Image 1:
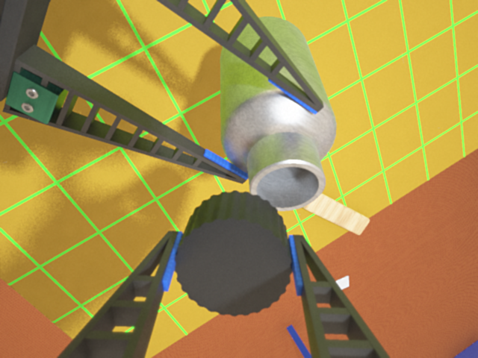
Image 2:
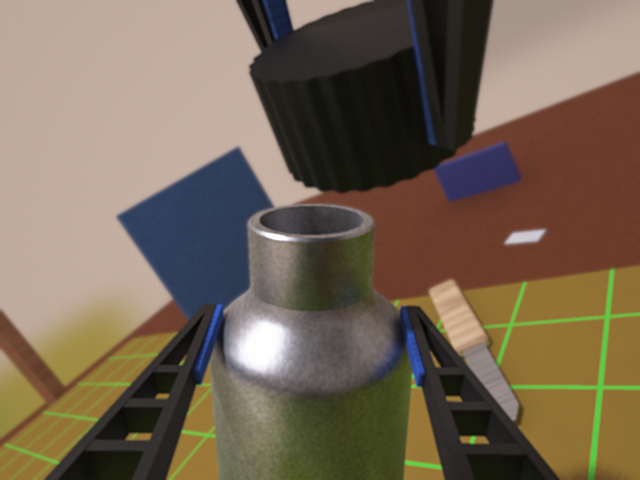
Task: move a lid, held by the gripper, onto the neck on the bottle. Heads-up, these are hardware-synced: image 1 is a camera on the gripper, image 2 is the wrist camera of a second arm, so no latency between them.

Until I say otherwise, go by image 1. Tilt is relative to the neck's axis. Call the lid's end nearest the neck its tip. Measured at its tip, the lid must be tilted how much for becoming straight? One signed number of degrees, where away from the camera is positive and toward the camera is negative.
-26°
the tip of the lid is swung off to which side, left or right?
right
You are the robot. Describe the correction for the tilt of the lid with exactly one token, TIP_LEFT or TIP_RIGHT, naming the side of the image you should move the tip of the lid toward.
TIP_LEFT
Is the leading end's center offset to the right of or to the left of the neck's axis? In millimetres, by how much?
21.2 mm left
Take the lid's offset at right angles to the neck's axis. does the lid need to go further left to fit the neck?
no
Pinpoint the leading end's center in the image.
[236, 236]
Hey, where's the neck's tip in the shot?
[287, 188]
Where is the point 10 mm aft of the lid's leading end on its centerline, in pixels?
[234, 252]
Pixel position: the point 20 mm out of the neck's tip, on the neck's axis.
[295, 230]
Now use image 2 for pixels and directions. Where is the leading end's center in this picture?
[376, 137]
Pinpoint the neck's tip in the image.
[311, 218]
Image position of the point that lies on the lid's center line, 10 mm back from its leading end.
[364, 87]
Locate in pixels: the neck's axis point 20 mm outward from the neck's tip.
[311, 134]
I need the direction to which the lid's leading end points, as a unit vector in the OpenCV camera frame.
[0.30, 0.75, 0.59]
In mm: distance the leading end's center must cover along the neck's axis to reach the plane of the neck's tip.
21.2 mm
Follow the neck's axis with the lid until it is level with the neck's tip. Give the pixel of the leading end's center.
[371, 242]
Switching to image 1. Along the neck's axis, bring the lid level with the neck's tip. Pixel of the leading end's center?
[234, 191]
